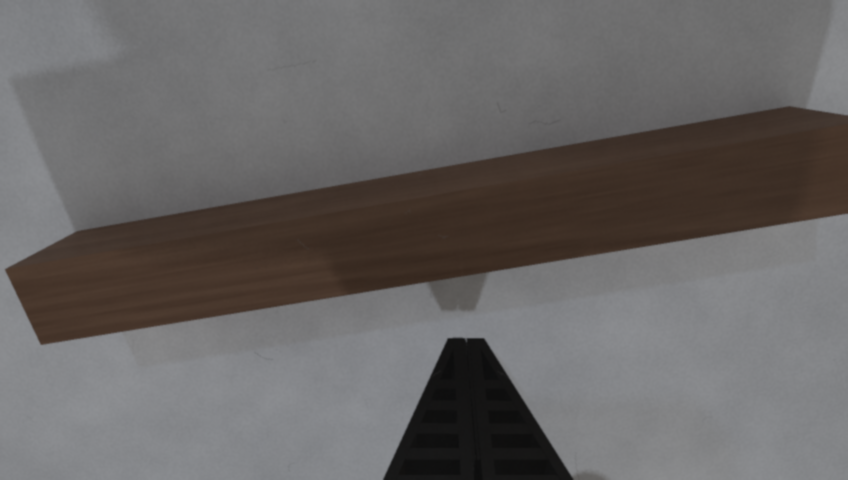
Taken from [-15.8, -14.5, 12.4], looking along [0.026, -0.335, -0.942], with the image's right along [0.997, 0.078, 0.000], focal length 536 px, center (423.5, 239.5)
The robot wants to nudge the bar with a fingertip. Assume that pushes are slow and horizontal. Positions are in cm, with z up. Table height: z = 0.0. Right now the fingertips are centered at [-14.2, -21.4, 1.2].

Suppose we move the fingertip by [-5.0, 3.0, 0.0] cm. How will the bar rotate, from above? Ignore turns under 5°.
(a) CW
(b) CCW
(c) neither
a
